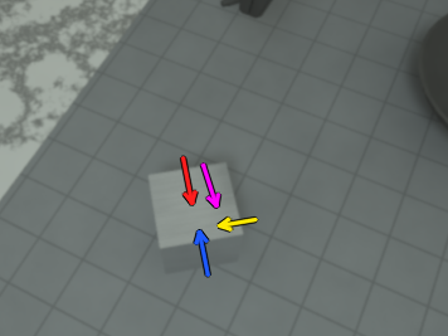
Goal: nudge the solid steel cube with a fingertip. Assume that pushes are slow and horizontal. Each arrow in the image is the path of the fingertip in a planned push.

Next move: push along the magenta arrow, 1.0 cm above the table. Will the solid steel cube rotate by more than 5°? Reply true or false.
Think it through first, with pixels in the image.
The push goes from (203, 164) to (216, 205).
In the image, it goes mostly down.
The center of mass is at (194, 220). Projected to the push's height, it's at (195, 229).
The push's line passes right of the center of mass.
Pushing down, right of the center of mass, turns it clockwise.
Answer: true
